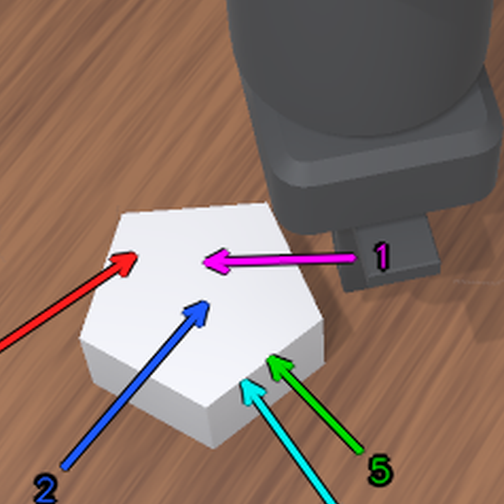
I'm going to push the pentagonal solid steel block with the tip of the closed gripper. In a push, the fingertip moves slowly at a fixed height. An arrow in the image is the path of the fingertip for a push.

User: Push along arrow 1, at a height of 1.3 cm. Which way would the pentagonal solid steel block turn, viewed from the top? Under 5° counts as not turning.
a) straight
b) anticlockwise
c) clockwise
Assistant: b
